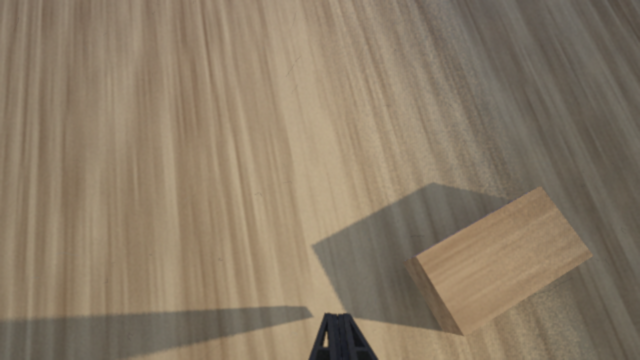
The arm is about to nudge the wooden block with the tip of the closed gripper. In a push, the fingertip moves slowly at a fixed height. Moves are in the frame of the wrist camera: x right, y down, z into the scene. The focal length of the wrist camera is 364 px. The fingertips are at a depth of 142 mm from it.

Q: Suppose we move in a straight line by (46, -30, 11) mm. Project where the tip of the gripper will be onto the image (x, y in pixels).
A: (444, 237)

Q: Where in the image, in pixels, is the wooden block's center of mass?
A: (491, 259)

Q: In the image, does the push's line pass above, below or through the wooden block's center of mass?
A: Above it

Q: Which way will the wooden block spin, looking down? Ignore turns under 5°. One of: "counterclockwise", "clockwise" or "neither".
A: clockwise
